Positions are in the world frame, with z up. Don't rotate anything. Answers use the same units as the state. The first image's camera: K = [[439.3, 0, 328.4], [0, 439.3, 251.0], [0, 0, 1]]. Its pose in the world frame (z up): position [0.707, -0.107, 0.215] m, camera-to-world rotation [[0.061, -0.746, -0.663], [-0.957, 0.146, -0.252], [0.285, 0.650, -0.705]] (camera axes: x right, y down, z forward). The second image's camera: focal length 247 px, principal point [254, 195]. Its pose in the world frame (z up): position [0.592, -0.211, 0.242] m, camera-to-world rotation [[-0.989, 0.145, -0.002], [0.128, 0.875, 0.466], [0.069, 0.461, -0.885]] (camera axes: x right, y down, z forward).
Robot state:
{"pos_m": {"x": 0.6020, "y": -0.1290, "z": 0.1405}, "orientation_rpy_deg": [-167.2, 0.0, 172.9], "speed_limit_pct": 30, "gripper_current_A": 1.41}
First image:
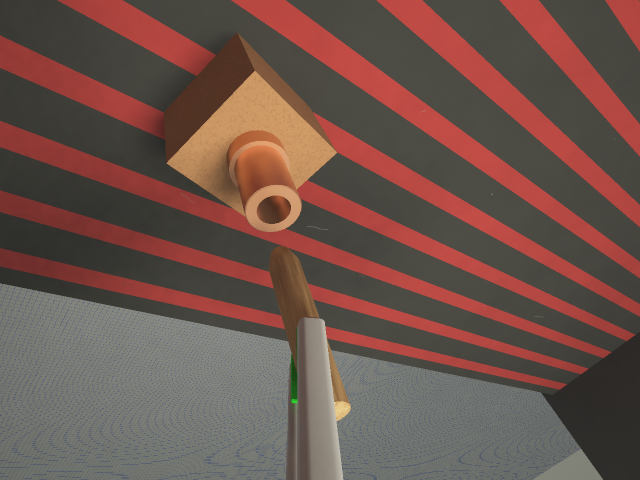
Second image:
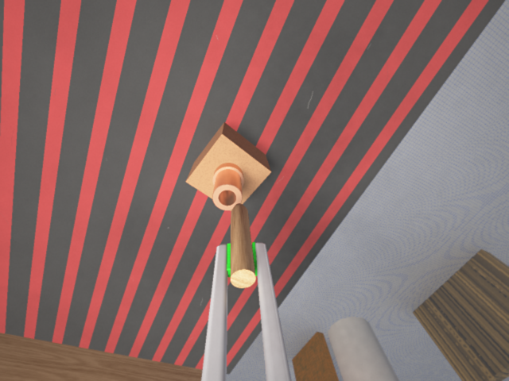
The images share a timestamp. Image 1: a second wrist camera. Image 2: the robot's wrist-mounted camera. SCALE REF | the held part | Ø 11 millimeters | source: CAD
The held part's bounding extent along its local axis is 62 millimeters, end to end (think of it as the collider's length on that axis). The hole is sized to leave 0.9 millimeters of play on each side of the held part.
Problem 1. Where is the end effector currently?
{"x": 0.6020, "y": -0.1290, "z": 0.1405}
